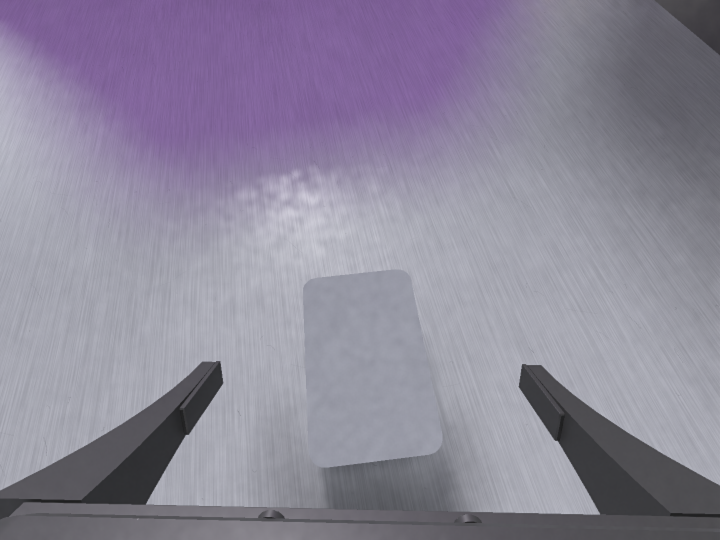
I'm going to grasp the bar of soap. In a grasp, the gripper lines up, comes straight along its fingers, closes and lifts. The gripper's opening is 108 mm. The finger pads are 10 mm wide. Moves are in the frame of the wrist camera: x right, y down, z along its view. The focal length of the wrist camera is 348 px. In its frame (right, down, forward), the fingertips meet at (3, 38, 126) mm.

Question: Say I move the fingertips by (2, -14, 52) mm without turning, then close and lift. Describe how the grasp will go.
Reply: It's held firmly, and lifts cleanly.

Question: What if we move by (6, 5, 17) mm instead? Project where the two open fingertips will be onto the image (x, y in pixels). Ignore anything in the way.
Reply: (251, 373) and (515, 376)

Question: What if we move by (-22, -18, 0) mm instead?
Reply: (162, 323) and (458, 325)

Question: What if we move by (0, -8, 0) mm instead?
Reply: (222, 351) and (519, 353)
